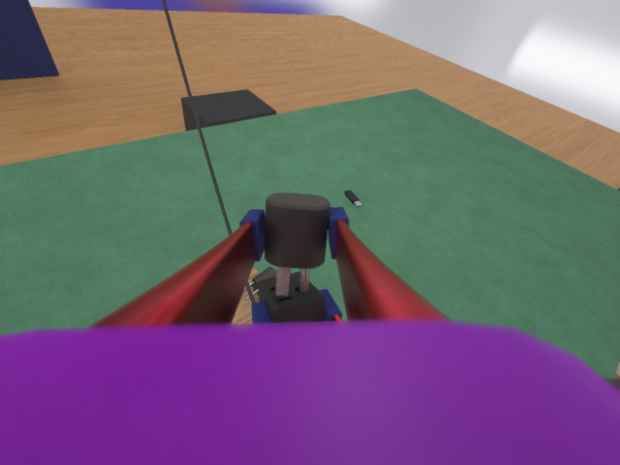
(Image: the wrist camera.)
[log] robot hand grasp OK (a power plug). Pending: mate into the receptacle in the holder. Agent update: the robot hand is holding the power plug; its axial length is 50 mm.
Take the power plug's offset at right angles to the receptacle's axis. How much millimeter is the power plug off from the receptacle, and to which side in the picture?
1.6 mm to the right
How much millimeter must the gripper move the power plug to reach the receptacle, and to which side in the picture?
1.6 mm to the left
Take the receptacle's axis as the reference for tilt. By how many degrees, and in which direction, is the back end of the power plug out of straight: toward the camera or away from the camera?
3°, toward the camera
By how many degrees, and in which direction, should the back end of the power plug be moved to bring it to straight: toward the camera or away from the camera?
3°, away from the camera
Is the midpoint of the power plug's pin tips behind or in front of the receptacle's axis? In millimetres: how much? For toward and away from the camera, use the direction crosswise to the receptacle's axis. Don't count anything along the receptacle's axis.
3.2 mm in front
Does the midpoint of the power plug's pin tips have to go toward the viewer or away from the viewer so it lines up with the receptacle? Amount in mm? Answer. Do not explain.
3.2 mm away
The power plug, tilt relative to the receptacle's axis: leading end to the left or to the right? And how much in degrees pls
5 deg left
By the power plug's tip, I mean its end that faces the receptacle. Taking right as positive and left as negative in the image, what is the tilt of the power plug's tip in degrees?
-5°
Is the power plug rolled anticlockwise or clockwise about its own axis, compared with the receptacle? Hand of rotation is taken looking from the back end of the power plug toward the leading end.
Clockwise
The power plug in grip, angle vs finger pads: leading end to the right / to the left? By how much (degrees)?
6 deg left
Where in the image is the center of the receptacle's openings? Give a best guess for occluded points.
(289, 290)
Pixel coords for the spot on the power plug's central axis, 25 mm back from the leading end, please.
(295, 246)
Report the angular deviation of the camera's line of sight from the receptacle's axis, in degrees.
60
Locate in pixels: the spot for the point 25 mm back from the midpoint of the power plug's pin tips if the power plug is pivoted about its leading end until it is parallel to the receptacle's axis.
(290, 246)
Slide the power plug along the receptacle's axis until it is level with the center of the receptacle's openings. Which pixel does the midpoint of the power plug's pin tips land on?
(292, 293)
